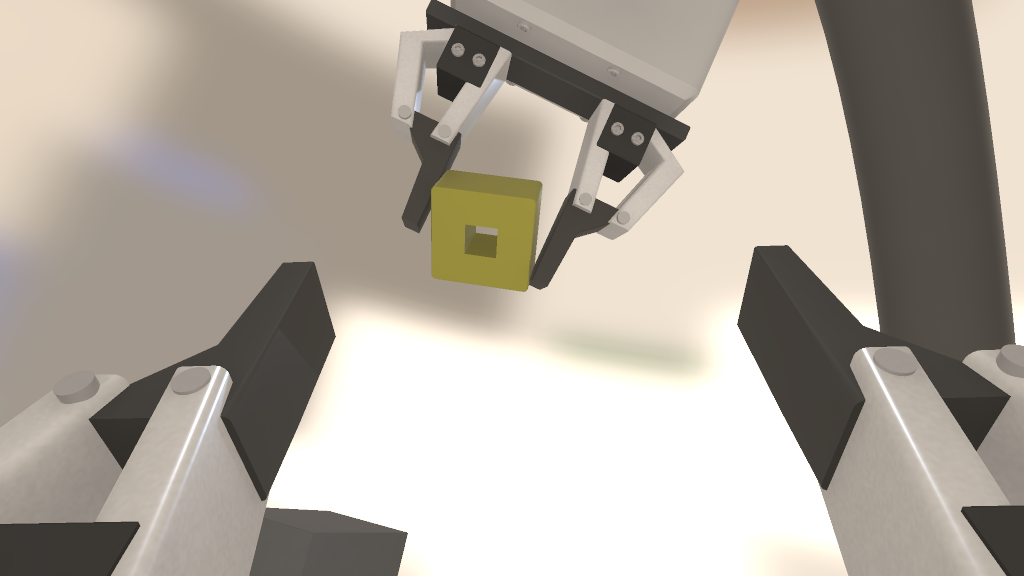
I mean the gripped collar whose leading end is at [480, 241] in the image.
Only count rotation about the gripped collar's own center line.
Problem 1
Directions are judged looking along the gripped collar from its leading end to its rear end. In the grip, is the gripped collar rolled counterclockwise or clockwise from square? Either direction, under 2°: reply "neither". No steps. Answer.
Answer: counterclockwise

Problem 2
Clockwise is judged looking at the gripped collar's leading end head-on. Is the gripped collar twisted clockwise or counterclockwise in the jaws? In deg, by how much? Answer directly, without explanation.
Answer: counterclockwise, 20°

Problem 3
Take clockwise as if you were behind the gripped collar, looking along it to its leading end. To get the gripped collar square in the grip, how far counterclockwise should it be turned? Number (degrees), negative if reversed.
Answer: 20
